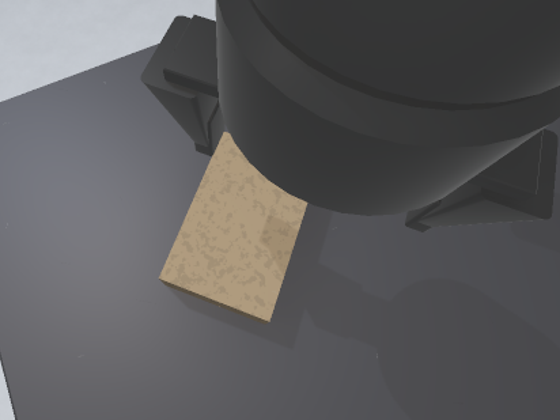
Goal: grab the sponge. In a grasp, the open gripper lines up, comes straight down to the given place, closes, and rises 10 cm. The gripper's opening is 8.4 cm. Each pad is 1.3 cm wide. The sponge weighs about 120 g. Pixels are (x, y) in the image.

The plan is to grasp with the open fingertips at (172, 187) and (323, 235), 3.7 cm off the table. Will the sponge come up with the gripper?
No
